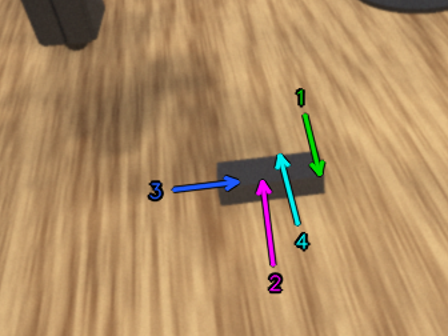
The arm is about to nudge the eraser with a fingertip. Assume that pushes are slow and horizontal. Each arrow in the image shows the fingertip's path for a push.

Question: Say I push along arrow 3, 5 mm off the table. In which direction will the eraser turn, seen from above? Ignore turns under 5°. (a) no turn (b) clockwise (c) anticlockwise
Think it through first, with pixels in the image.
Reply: The push goes from [174, 189] to [236, 182].
In the image, it goes mostly right.
The center of mass is at [270, 177].
The push's line passes through the center of mass.
Pushing right, through the center of mass, slides it with almost no turn.
Answer: a
